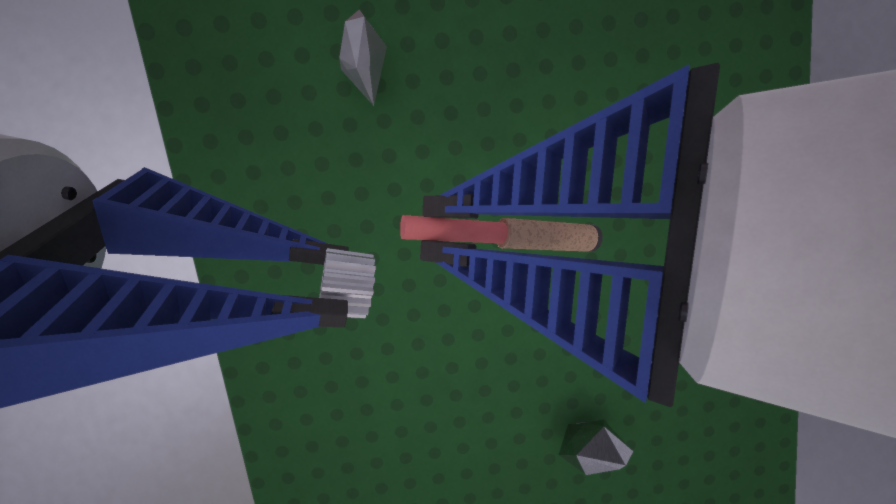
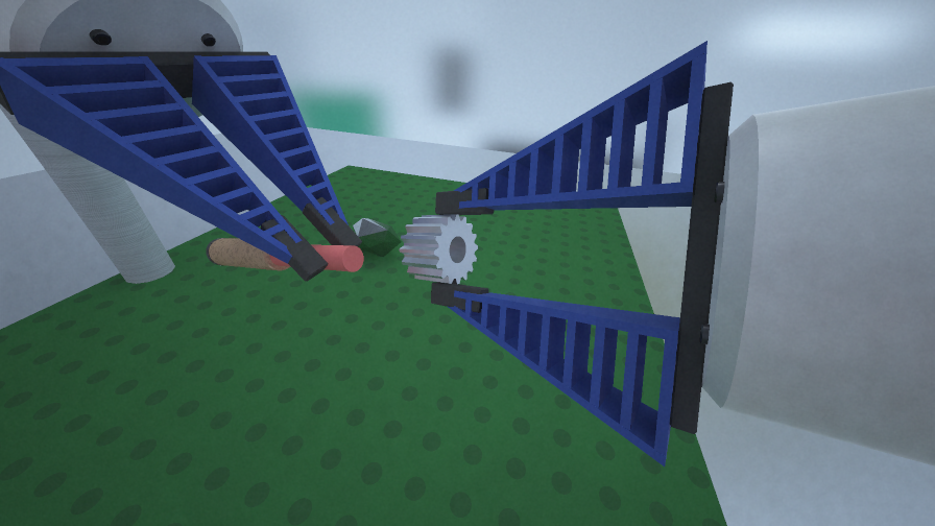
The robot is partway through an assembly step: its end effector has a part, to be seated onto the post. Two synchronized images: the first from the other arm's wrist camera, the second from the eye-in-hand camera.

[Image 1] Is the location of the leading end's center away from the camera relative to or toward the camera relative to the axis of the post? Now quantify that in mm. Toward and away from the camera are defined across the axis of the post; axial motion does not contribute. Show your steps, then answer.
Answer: Image 1: leading end at [368, 285], post at [402, 227]
Image 2: leading end at [423, 247], post at [353, 258]
Let g be the gap along the axis, d the offset away from image 1's camera, and s the offset downward in image 1
s ≈ 28.9 mm
In image 1 it looks 15.6 mm out along the axis: 0.98 g + 0.21 d - 0.02 s = 15.6
In image 2 it looks -7.3 mm across the axis (down is positive): 0.79 d - 0.61 s = -7.3
Solving: g = 13.7 mm, d = 13.1 mm
Final answer: 13.1 mm away
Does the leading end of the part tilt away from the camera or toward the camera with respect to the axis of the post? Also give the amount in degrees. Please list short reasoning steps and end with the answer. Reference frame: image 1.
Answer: If it were straight, the part would be seen about 84° from end-on
It's seen about 81° from end-on
Its rear end leans 84 - 81 = 3° toward the camera, so its leading end points away from the camera
Final answer: 3° away
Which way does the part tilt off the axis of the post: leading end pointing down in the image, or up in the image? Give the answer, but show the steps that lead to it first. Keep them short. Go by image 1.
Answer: Leading end at [368, 285]
20 mm back along its center line: [325, 281]
If it were straight, that would be at [325, 286]
The difference has a component of 4.9 px up in the image
At about 2.12 px/mm, that's 4.9 / 2.12 = 2.3 mm
Its rear end leans asin(2.3 / 20) = 7° that way, so its leading end points down in the image
Final answer: Down
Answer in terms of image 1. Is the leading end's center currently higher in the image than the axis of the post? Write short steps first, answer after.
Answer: Leading end at [368, 285], post at [402, 227]
Gap along the axis ≈ 13.8 mm
Pushed straight on, it lands at [395, 285]
Its miss has a component of 58.5 px down in the image
Scale that way ≈ 2.03 px/mm
Offset = 58.5 / 2.03 = 28.8 mm
Final answer: No
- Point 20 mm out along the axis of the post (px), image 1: [358, 224]
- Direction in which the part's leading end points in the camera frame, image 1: [0.91, 0.14, 0.39]
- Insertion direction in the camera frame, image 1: [0.94, 0.02, 0.35]
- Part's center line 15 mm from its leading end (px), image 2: [447, 249]
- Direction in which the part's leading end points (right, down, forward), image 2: [-0.80, -0.08, 0.59]
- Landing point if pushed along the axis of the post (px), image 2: [402, 247]
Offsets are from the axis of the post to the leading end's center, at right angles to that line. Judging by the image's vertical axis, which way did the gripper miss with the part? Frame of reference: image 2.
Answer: Up
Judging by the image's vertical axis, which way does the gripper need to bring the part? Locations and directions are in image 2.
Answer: Down
